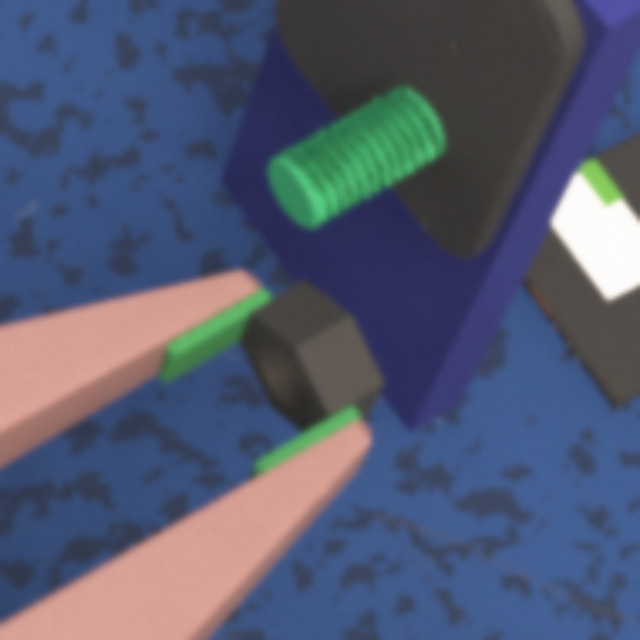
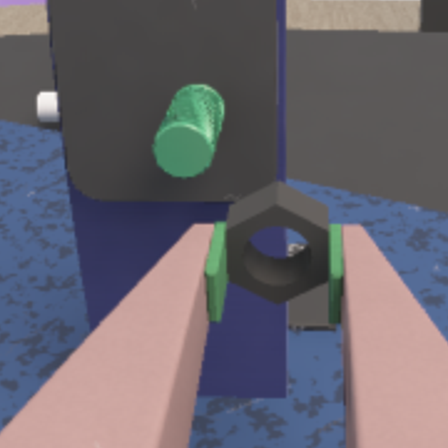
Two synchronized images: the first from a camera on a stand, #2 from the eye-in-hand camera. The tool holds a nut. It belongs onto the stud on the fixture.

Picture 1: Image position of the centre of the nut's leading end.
(339, 345)
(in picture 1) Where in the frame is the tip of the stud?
(291, 194)
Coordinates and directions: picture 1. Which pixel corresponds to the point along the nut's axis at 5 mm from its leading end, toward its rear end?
(306, 364)
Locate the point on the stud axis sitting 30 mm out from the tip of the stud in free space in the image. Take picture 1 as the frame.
(88, 310)
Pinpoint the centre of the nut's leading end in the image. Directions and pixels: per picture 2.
(279, 229)
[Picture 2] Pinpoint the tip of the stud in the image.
(182, 152)
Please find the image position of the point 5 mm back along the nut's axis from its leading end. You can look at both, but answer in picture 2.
(278, 245)
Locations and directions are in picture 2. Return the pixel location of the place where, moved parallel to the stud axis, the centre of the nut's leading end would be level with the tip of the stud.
(279, 225)
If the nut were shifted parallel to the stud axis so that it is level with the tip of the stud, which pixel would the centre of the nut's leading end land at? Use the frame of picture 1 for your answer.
(349, 339)
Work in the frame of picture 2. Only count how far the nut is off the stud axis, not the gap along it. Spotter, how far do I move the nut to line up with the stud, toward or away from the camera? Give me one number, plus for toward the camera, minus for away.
+10 mm
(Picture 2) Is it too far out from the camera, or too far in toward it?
Too far out from the camera, 10 mm.
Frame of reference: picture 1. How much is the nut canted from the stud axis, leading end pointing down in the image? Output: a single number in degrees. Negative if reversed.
0
